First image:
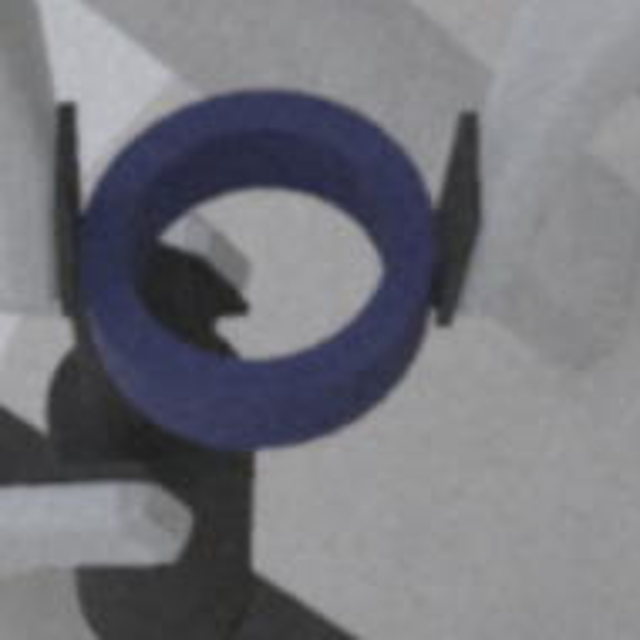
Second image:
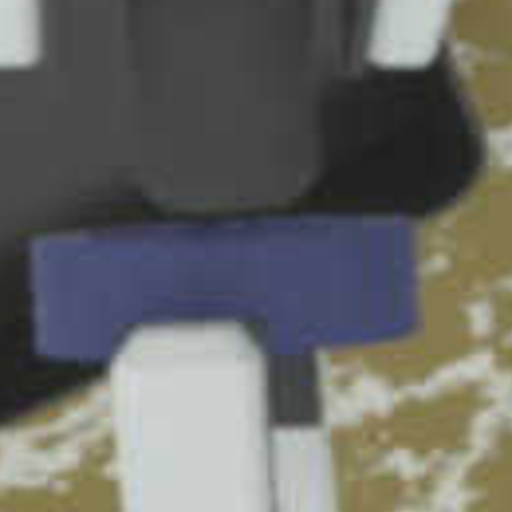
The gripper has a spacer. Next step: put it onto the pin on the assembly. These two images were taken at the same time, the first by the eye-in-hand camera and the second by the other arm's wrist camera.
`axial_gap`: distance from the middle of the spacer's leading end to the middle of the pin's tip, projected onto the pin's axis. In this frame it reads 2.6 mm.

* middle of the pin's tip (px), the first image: (141, 291)
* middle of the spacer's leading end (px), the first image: (260, 297)
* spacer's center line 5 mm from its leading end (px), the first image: (257, 265)
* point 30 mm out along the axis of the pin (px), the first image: (123, 64)
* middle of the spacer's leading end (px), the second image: (223, 227)
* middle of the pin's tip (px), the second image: (230, 205)
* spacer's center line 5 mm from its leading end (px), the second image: (226, 293)
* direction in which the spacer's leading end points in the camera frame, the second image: [-0.06, -0.98, -0.17]
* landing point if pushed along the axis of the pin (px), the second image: (221, 193)
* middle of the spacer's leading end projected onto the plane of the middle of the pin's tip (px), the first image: (259, 314)
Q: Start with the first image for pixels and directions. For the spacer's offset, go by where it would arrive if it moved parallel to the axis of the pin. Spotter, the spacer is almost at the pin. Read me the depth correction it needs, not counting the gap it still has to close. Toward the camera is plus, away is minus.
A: -2.6 mm
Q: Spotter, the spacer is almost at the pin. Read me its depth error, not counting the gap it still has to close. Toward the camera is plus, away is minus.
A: +2.6 mm
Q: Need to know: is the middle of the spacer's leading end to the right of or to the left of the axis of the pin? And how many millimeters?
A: right, 10.2 mm
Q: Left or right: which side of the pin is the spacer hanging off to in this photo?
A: right
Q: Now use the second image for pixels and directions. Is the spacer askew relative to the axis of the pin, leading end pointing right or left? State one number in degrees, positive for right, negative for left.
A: +1
